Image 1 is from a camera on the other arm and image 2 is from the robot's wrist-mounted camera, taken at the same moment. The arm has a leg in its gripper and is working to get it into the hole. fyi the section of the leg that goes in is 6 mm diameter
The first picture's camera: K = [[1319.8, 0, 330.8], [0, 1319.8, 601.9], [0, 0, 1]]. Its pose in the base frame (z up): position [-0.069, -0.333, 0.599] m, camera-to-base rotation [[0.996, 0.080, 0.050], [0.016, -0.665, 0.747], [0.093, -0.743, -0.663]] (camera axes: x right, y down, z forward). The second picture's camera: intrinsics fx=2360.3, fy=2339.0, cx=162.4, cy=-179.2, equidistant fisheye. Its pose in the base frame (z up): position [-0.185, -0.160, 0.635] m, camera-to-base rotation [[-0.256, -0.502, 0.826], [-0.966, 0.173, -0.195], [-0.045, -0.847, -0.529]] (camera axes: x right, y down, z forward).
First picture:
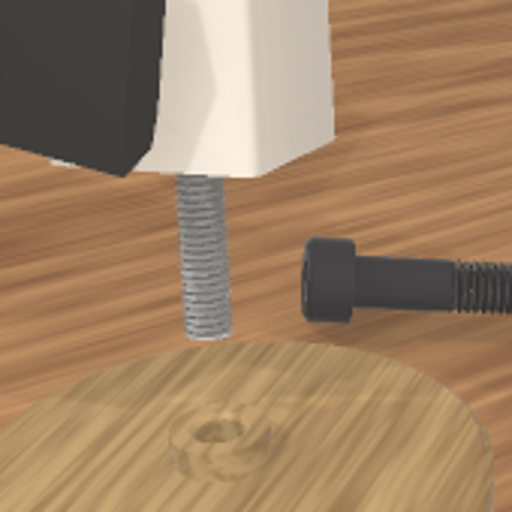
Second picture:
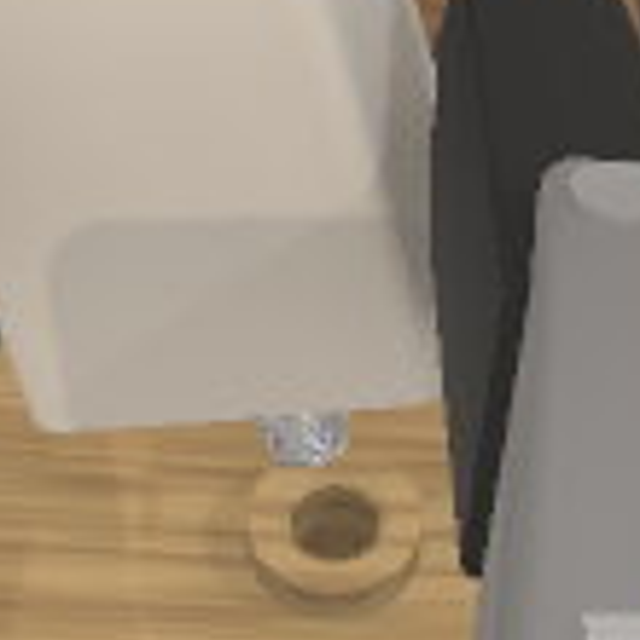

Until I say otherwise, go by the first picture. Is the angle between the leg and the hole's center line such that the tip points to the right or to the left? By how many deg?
5.3 degrees left
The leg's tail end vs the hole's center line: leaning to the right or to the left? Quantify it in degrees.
5.3 degrees right
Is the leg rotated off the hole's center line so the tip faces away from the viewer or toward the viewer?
Toward
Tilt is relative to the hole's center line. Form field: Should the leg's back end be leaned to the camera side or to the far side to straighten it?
The back end should be leaned 8.0° to the camera side.
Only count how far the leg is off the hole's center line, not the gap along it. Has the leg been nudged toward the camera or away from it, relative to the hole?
Away from it
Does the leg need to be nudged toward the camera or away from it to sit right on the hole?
Toward it
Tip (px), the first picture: (208, 334)
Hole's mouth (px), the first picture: (219, 427)
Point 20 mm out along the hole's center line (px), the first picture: (195, 277)
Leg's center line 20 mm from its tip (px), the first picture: (198, 162)
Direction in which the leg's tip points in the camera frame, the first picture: [0.01, 0.88, 0.48]
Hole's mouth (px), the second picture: (334, 517)
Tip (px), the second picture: (308, 435)
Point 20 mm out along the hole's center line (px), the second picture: (331, 368)
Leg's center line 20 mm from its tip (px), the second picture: (249, 264)
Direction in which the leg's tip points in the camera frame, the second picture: [0.23, 0.73, 0.64]
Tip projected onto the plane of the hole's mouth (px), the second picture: (311, 521)
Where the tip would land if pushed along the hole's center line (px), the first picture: (222, 420)
